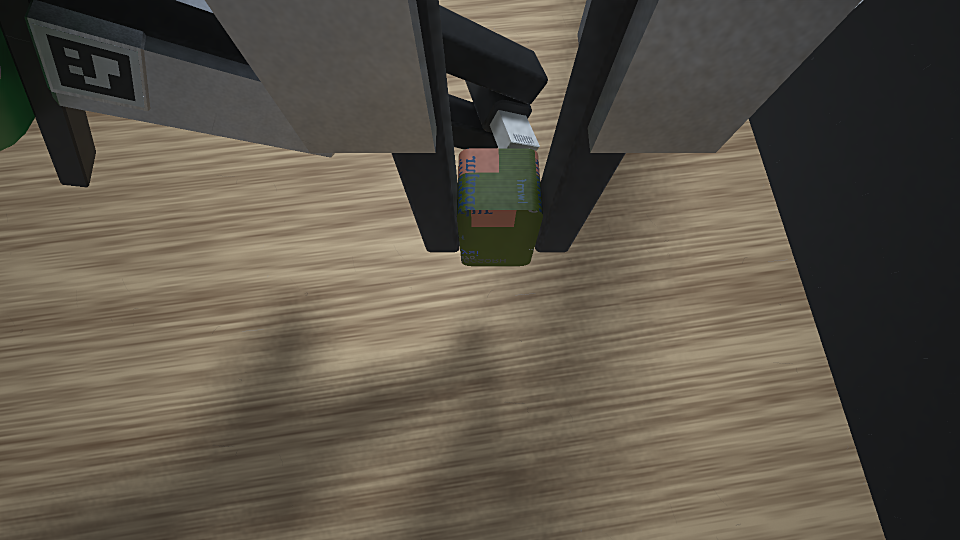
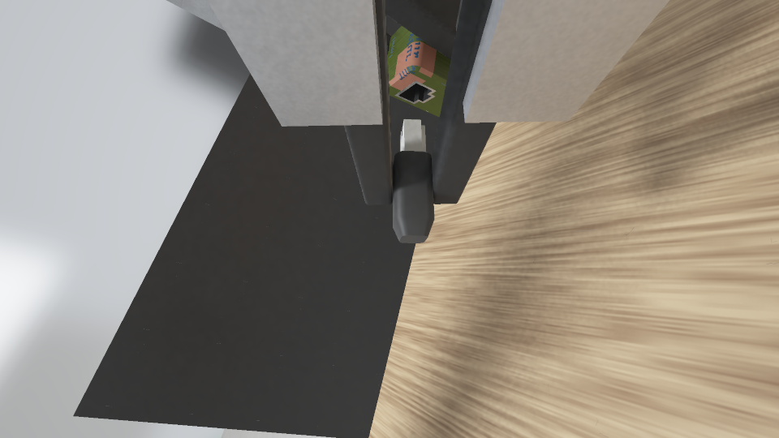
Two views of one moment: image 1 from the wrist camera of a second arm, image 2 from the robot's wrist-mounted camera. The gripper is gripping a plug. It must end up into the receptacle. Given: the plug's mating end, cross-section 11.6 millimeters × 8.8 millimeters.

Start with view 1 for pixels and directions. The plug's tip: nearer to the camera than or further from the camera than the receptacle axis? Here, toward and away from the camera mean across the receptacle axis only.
further
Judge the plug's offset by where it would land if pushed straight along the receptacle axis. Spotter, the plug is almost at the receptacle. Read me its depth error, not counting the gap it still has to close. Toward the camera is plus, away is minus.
-5 mm
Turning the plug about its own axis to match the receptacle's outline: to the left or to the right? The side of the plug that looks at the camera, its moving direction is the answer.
left
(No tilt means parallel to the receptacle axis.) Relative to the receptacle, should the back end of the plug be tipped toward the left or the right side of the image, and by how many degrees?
Toward the right side, 15 degrees
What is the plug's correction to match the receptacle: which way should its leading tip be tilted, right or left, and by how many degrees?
Left, 15 degrees
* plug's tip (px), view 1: (521, 151)
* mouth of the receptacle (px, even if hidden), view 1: (503, 169)
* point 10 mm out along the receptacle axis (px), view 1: (502, 144)
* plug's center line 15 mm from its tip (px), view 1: (507, 119)
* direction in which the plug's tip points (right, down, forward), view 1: [0.27, 0.87, -0.42]
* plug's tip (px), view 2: (410, 127)
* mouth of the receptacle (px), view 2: (414, 93)
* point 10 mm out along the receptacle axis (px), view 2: (411, 118)
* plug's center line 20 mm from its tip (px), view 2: (411, 172)
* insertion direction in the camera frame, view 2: [0.15, -0.98, 0.10]
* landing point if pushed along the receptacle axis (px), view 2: (414, 102)
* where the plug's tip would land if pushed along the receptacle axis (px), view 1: (522, 177)
